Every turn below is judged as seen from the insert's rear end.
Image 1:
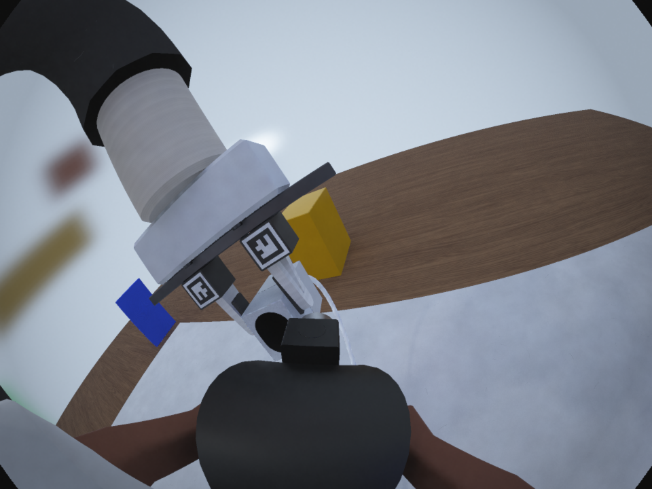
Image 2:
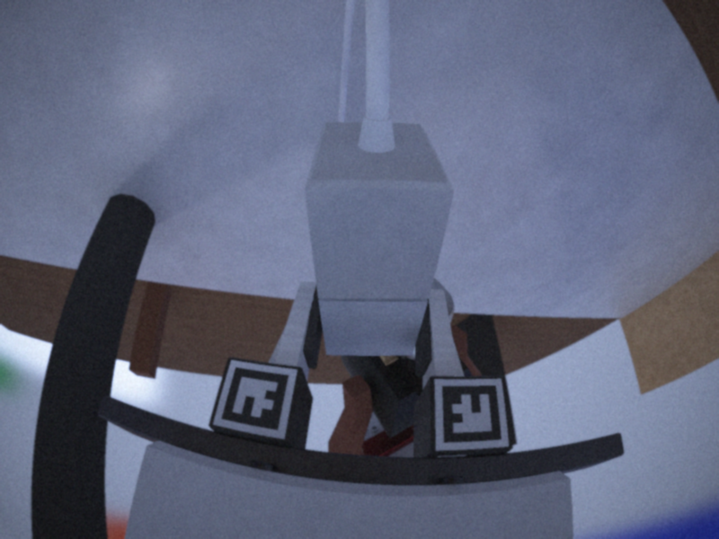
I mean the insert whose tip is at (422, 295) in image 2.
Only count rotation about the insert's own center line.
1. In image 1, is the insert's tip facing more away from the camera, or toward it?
away
